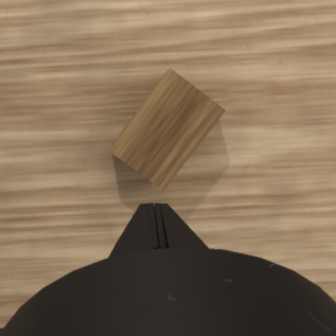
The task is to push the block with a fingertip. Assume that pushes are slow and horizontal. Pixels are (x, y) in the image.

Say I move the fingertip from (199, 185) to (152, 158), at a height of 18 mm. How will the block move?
It slides, and turns clockwise by about 30° (seen from above).
